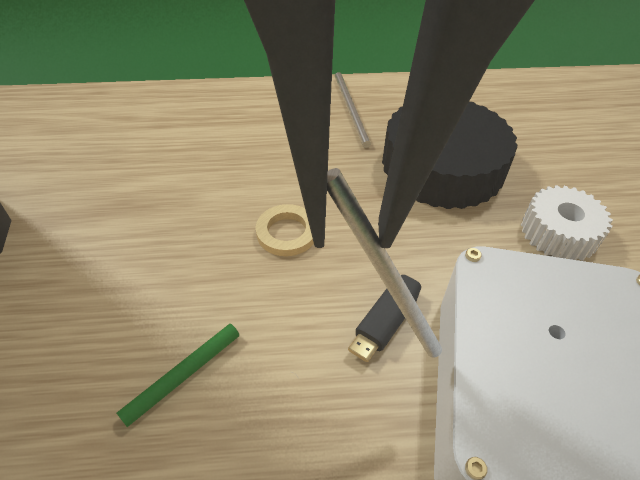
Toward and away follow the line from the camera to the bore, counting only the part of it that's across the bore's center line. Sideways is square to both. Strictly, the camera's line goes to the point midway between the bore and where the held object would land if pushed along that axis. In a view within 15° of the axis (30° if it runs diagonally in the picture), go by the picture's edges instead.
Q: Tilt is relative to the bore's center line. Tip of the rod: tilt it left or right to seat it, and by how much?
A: Left by 27°

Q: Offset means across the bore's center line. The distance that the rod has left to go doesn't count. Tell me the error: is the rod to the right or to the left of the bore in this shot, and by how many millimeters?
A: To the left, 25.8 millimeters

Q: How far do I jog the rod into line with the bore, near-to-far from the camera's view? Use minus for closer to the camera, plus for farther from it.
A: +30.7 mm

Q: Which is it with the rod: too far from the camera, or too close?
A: Too close to the camera, 30.7 mm.

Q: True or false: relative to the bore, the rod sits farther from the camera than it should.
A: False
